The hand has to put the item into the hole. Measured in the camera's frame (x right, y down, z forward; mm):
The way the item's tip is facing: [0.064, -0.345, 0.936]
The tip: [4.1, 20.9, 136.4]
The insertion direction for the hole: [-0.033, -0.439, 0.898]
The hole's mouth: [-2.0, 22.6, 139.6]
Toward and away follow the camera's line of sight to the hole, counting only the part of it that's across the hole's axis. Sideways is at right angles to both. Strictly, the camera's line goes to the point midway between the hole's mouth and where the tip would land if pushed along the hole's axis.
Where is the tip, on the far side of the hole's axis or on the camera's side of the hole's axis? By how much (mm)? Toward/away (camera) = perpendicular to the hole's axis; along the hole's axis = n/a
3 mm to the camera's side
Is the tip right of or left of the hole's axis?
right
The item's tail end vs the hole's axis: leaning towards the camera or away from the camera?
towards
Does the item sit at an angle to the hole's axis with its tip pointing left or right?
right
